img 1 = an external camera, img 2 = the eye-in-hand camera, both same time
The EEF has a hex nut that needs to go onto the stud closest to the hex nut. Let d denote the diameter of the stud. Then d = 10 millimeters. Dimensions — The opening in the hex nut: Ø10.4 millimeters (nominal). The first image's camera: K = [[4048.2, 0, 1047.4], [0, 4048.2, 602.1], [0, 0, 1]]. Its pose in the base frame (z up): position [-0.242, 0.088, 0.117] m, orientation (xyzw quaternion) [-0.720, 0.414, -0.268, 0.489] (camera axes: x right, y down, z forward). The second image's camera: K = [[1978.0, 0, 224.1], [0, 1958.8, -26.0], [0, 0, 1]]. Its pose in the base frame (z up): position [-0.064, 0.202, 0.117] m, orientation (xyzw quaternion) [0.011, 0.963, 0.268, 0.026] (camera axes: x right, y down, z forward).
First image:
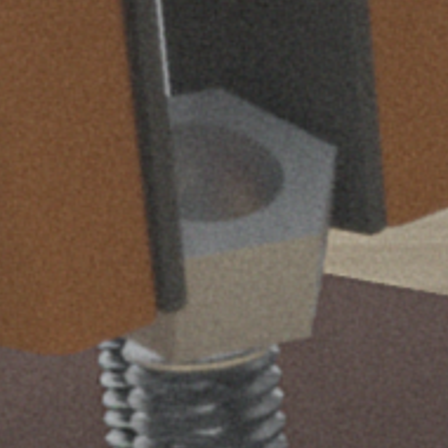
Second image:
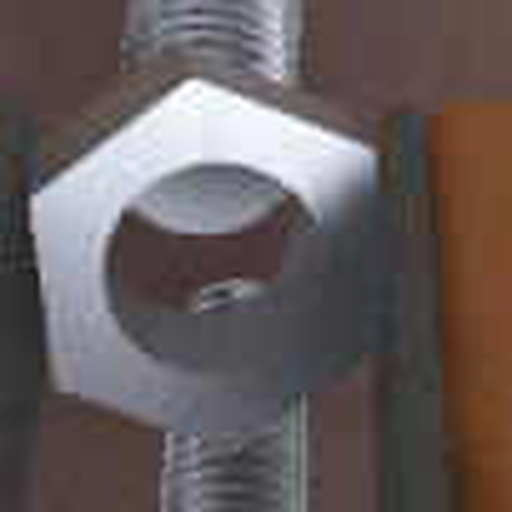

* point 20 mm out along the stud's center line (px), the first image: (168, 35)
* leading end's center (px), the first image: (193, 278)
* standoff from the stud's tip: 4.0 mm
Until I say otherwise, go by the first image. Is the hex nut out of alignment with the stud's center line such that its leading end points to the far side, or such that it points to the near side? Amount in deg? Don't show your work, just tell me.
far side, 21.3°
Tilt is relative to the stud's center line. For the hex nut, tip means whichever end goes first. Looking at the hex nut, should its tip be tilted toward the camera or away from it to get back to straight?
toward
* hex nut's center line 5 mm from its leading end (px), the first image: (197, 216)
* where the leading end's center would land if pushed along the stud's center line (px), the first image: (199, 338)
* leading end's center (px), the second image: (196, 214)
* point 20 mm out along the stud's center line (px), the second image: (175, 440)
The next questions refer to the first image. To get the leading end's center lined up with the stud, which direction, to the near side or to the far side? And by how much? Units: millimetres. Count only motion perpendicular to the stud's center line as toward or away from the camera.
0.0 mm
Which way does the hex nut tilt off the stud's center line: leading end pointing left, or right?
left
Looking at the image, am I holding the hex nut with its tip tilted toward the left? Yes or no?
Yes
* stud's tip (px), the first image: (199, 337)
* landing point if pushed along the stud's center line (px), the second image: (200, 167)
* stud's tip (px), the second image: (200, 166)
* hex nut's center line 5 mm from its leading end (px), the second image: (207, 245)
